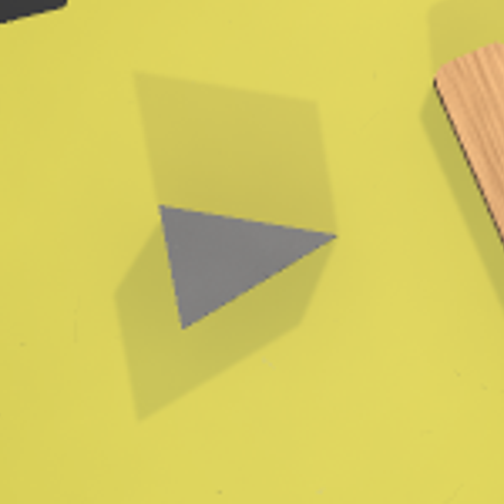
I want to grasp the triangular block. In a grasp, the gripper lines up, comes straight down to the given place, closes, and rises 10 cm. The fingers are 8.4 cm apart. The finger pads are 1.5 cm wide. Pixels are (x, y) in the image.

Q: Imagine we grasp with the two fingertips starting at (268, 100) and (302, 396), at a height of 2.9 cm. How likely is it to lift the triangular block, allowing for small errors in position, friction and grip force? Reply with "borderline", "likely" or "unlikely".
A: likely
